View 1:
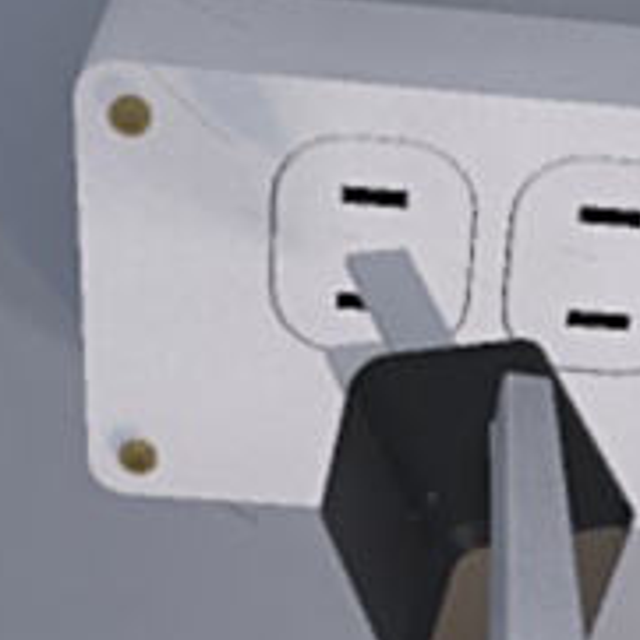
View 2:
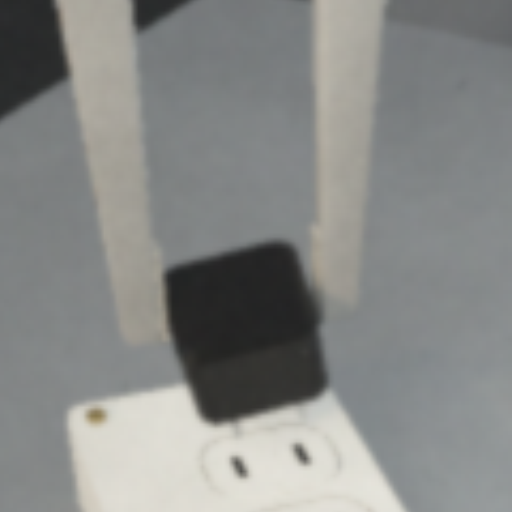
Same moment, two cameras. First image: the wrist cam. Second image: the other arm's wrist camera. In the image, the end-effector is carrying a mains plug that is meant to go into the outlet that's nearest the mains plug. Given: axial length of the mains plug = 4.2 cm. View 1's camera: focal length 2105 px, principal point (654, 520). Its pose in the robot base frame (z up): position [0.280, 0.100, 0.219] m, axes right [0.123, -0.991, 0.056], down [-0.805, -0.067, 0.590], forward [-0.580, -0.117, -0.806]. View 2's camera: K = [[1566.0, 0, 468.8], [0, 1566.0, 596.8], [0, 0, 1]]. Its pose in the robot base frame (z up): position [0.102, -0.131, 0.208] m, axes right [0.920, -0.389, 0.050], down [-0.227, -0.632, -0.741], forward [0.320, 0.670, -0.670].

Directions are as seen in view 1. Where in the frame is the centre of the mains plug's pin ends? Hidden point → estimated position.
(363, 300)
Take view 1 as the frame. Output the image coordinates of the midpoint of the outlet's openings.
(371, 250)
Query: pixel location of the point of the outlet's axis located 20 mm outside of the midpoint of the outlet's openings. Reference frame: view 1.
(361, 349)
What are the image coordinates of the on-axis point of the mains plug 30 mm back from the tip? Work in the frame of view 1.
(471, 515)
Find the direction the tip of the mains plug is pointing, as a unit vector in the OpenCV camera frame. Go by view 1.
[-0.41, -0.73, 0.54]
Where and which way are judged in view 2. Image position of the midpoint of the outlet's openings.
(270, 460)
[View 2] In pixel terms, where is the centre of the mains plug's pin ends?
(268, 415)
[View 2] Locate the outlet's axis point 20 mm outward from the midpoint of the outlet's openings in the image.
(266, 375)
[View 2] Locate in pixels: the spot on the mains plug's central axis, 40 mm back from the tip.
(237, 303)
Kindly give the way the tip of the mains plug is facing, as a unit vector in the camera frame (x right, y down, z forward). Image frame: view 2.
[0.01, 0.36, 0.93]
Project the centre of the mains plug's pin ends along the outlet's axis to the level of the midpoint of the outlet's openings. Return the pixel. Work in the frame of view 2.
(269, 459)
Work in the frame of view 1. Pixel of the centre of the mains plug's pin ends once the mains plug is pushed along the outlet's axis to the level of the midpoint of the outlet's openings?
(369, 250)
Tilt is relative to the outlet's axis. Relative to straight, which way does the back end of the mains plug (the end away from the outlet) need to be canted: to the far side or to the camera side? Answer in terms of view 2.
Far side
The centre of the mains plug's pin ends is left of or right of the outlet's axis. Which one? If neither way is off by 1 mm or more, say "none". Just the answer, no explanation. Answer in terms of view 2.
none
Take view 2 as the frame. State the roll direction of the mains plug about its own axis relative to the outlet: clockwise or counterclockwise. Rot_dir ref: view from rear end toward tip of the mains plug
clockwise
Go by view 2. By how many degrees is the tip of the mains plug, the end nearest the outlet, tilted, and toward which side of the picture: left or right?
6° to the right
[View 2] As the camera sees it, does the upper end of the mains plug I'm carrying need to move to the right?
Yes
